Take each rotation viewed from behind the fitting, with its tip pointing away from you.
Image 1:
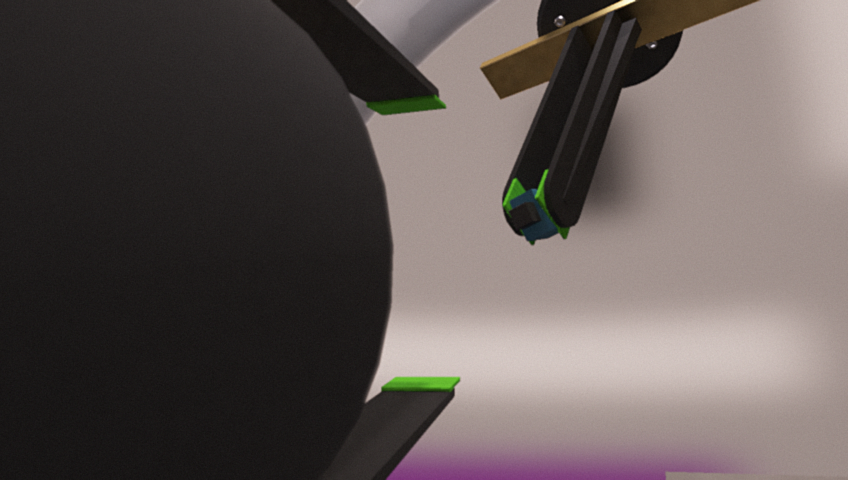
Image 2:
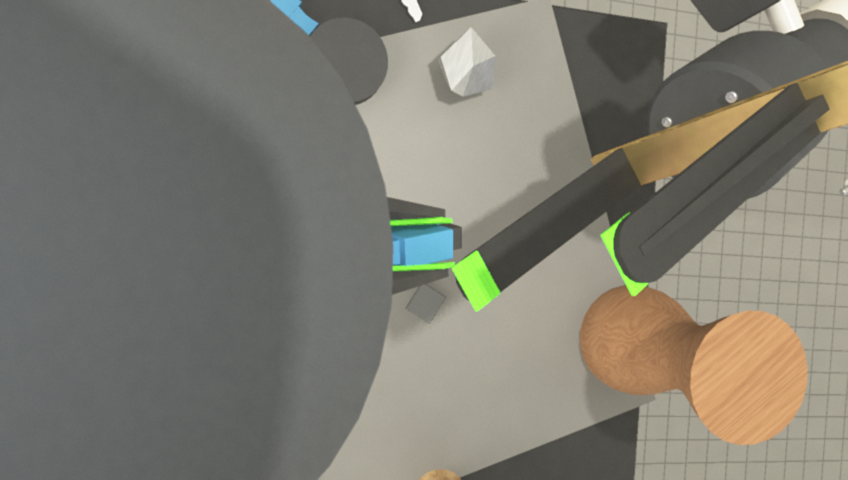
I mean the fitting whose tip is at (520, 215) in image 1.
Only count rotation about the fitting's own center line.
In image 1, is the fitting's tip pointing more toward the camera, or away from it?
Toward
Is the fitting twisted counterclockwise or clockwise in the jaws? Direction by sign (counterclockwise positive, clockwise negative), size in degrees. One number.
-14
